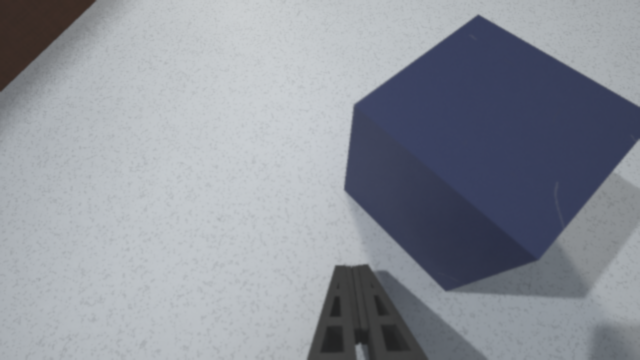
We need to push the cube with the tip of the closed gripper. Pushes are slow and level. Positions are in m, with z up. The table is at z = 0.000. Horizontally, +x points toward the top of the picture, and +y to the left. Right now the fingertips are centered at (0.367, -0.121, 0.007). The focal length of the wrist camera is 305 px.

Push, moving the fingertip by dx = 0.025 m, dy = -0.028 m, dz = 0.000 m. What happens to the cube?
It slides along with almost no turn.
